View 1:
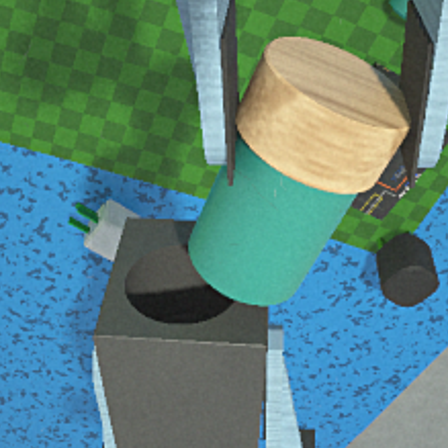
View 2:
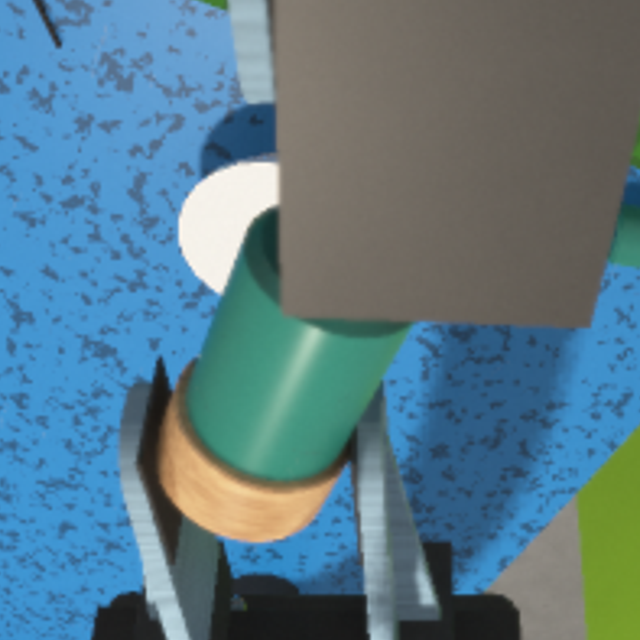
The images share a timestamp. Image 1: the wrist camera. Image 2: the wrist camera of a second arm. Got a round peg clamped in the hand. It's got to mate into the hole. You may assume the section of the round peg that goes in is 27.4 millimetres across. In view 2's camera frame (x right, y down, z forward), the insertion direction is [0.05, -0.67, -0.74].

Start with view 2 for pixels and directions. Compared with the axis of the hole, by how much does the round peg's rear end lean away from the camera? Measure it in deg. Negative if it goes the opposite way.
-1
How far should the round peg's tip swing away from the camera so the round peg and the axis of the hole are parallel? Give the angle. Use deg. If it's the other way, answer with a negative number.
-1
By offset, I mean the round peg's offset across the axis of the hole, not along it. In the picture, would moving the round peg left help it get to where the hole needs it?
No
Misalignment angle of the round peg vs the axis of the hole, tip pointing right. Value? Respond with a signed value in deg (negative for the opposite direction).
+19
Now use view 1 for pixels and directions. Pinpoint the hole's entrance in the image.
(182, 282)
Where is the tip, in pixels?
(242, 265)
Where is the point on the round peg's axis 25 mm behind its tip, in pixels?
(285, 184)
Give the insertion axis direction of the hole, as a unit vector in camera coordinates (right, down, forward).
[-0.08, 0.67, 0.74]
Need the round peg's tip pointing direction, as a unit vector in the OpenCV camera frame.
[-0.40, 0.61, 0.69]
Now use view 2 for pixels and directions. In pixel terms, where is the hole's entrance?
(443, 228)
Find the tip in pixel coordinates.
(340, 255)
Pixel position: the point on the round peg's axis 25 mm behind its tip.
(286, 369)
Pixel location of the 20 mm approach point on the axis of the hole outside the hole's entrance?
(432, 331)
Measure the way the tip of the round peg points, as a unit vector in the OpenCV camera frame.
[0.37, -0.63, -0.68]
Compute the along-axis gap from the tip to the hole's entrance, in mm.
6
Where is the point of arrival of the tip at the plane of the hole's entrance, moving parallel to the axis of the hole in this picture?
(341, 222)
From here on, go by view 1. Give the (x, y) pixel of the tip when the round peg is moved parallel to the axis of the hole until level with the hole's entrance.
(241, 284)
